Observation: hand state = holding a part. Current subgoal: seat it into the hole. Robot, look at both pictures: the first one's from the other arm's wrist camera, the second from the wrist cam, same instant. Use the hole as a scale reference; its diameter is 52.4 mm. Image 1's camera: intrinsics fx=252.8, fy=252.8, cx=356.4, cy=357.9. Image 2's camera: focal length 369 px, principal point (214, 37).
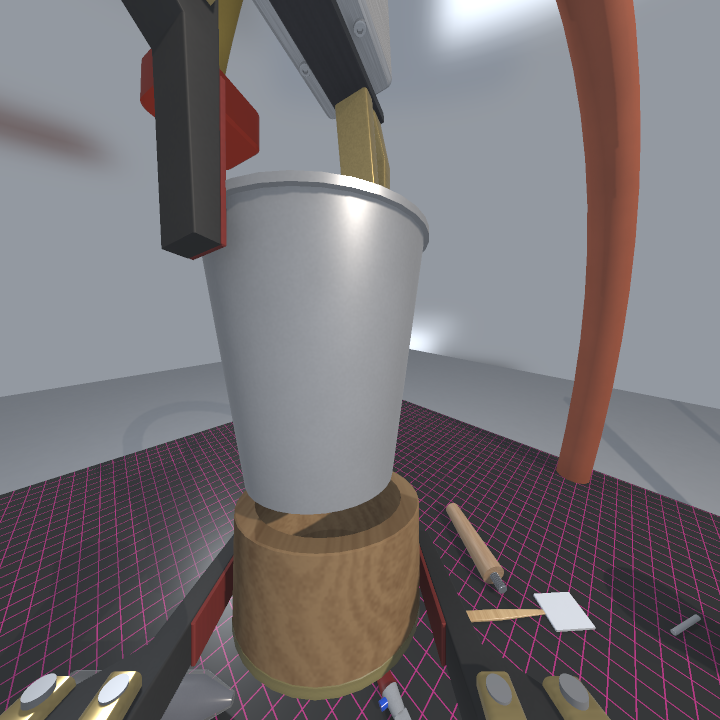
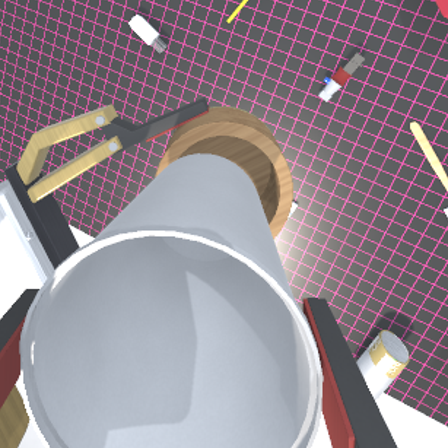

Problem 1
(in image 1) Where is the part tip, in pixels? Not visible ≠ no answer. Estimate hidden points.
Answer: (321, 468)

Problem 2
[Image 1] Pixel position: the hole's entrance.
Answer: (330, 491)

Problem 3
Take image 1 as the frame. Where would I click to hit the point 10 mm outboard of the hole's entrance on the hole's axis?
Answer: (330, 464)

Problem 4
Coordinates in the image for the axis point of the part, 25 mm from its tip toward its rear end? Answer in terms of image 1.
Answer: (320, 396)

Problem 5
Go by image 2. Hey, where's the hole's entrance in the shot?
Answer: (223, 191)

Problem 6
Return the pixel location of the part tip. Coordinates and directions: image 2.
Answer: (204, 208)

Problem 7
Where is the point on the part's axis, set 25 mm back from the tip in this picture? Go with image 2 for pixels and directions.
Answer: (196, 244)

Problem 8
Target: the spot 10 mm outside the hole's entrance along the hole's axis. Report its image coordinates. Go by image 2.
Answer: (223, 202)

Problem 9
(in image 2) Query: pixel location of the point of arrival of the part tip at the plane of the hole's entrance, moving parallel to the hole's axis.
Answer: (205, 195)

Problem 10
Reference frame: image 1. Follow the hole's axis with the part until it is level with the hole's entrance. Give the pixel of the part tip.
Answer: (321, 503)

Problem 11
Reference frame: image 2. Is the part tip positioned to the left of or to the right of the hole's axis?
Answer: left

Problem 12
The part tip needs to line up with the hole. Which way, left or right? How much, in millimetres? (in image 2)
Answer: 8 mm right

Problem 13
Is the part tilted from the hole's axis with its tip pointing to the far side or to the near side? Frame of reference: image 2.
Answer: near side

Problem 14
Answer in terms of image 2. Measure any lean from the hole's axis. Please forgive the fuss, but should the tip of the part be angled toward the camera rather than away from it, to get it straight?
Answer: No

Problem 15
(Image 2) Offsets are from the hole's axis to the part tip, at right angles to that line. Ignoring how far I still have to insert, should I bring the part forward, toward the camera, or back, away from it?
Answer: I should bring it forward.

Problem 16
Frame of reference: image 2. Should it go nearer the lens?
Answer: Yes

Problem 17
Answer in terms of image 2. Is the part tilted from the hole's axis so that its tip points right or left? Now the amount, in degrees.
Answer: 5 deg right

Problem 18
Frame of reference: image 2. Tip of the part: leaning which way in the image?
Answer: Right
